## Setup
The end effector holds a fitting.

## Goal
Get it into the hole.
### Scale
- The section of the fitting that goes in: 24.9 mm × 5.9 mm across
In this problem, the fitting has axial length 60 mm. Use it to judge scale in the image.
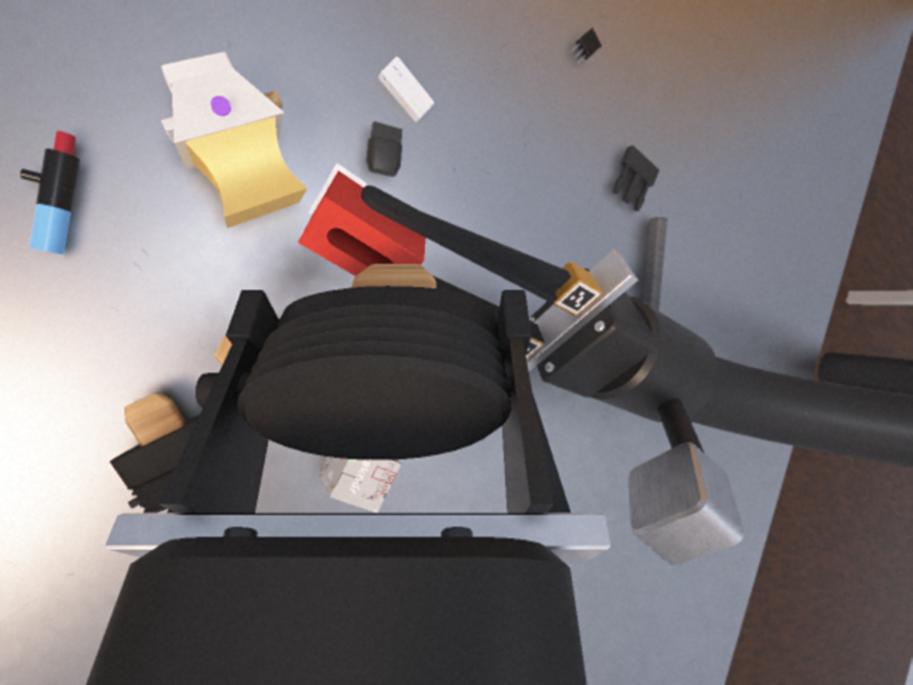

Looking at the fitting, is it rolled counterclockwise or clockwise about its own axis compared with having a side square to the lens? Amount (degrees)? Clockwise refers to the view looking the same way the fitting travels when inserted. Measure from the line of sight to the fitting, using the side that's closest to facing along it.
11.3 degrees counterclockwise

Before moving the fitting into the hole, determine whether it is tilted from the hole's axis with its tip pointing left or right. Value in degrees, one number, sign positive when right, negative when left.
-0.4

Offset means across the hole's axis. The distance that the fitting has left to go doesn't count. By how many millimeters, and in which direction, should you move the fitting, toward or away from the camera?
9.8 mm away from the camera

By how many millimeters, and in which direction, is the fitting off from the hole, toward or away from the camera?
9.8 mm toward the camera

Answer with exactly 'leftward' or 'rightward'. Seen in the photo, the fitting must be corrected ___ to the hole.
leftward

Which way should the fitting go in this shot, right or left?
It should go left.

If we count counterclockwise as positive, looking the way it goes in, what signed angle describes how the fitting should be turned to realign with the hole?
-37.2°

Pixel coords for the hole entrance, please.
(361, 252)

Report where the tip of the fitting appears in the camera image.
(396, 270)

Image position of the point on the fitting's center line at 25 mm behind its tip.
(389, 317)

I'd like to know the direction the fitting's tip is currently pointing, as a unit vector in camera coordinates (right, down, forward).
[-0.01, -0.65, 0.76]

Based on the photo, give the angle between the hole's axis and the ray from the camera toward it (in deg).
31.3

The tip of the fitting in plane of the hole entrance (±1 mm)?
no

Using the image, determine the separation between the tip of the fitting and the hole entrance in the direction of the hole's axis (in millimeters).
21.1

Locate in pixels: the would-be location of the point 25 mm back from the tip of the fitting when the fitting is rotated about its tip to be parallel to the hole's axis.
(388, 319)

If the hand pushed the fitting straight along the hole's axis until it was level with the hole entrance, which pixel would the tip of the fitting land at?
(401, 237)
